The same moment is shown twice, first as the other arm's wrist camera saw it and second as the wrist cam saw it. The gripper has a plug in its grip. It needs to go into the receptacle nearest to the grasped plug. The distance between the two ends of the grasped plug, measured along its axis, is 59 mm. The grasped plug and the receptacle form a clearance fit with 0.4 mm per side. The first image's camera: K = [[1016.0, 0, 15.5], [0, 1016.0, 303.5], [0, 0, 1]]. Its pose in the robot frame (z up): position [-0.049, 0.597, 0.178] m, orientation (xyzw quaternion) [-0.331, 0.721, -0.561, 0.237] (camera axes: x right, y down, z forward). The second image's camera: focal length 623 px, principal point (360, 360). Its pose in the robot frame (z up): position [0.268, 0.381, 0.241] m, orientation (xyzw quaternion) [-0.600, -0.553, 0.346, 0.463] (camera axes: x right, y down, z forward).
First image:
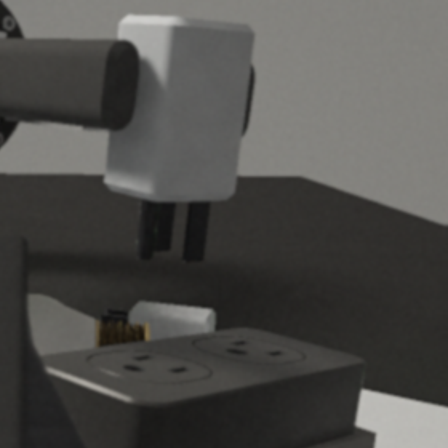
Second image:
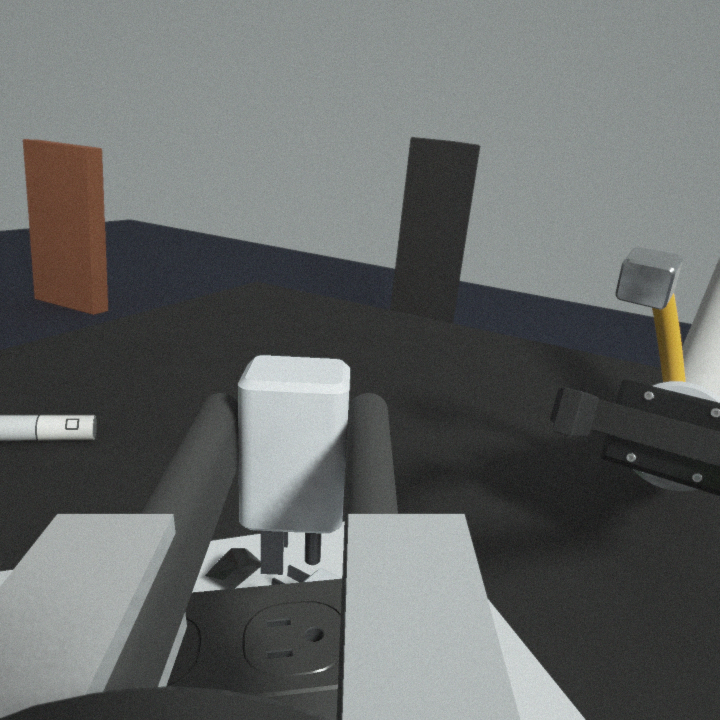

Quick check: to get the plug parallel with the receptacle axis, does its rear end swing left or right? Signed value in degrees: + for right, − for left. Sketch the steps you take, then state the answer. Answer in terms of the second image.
Tip at (292, 560)
50 mm back along its center line: (296, 402)
If it were straight, that would be at (287, 404)
The difference has a component of 8.8 px right
At about 3.78 px/mm, that's 8.8 / 3.78 = 2.3 mm
Its rear end leans asin(2.3 / 50) = 3° that way, so its tip points left
Answer: -3
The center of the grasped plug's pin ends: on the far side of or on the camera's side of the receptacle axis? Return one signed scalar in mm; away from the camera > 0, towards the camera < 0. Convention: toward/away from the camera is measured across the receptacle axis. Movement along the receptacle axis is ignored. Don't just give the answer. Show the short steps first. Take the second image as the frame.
The second image: tip at (292, 560), receptacle at (295, 635)
The first image: tip at (161, 257), receptacle at (149, 365)
Let g be the gap along the axis, d the offset away from the second image's camera, and s the offset to the right in the second image
s ≈ -0.2 mm
In the second image it looks 20.3 mm out along the axis: 0.72 g + 0.69 d = 20.3
In the first image it looks 28.3 mm out along the axis: 0.97 g - 0.16 d - 0.19 s = 28.3
Solving: g = 29.0 mm, d = -0.8 mm
Answer: -0.8
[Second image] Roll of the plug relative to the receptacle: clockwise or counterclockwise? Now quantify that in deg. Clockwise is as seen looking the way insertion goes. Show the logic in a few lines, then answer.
Across its tip, its midline runs from (264, 559) to (320, 561)
Matched to the receptacle, that would run from (264, 561) to (320, 559)
So it's rolled about 9° clockwise
Answer: clockwise, 9°
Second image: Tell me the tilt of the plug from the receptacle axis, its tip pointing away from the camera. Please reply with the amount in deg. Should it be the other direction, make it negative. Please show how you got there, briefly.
Tip at (292, 560)
50 mm back along its center line: (296, 402)
If it were straight, that would be at (287, 404)
The difference has a component of 1.9 px away from the camera
At about 1.54 px/mm, that's 1.9 / 1.54 = 1.2 mm
Its rear end leans asin(1.2 / 50) = 1° that way, so its tip points towards the camera
Answer: -1
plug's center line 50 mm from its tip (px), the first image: (183, 59)
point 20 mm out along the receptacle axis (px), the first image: (158, 291)
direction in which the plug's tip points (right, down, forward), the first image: [-0.08, 0.97, 0.25]
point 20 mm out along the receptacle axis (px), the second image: (293, 583)
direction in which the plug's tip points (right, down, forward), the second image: [-0.05, 0.95, 0.32]
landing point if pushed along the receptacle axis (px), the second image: (294, 638)
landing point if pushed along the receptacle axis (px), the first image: (147, 364)
